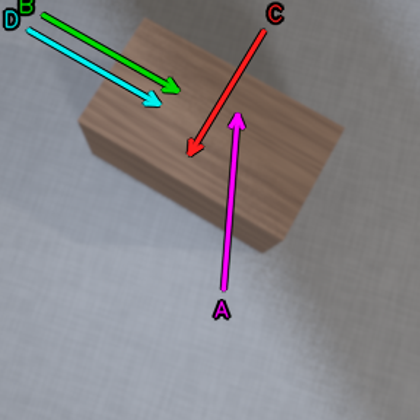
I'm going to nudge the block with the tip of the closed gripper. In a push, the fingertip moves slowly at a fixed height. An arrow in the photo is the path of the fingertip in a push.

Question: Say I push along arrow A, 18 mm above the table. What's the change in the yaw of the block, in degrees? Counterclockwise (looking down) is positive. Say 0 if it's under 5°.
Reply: 54
